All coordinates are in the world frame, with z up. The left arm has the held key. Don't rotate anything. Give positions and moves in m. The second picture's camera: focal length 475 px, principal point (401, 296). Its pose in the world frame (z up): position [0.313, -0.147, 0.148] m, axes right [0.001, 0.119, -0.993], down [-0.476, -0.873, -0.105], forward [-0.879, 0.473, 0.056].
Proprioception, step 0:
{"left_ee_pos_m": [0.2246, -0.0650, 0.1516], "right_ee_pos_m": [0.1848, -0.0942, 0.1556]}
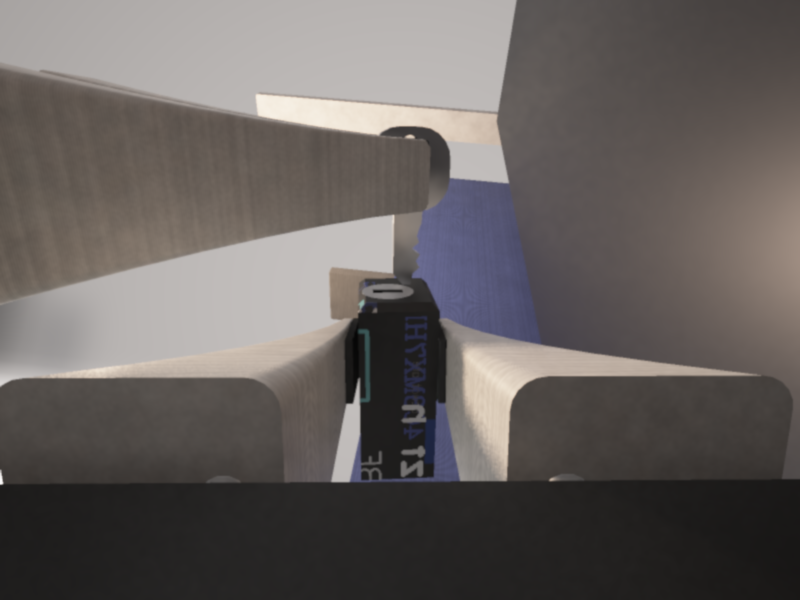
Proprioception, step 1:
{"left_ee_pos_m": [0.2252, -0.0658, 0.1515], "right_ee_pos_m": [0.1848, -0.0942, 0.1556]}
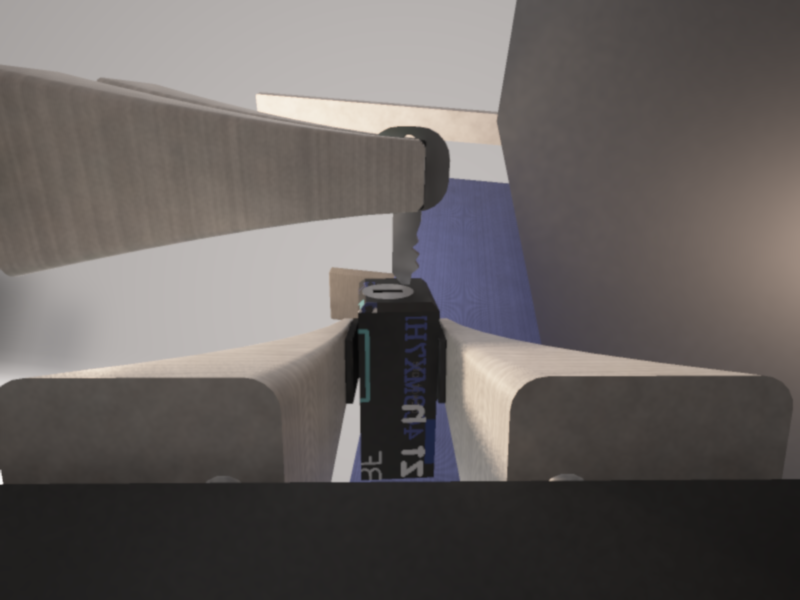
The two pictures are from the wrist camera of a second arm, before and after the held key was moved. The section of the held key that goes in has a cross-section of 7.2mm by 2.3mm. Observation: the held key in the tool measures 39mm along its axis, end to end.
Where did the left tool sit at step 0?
[0.2246, -0.0650, 0.1516]
